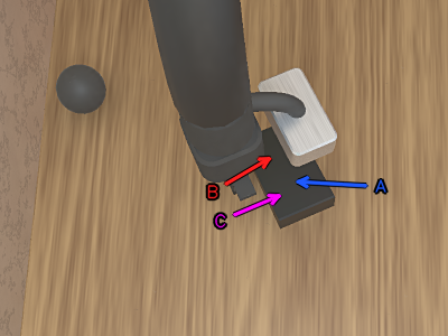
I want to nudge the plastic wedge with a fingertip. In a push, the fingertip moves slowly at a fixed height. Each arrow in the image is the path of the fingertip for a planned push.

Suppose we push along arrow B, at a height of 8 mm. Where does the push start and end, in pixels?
From [226, 183] to [269, 158]

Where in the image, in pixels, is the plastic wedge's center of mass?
[291, 181]

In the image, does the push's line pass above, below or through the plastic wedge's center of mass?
Above it

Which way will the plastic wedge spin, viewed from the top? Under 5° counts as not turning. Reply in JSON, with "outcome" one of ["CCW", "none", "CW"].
{"outcome": "CW"}
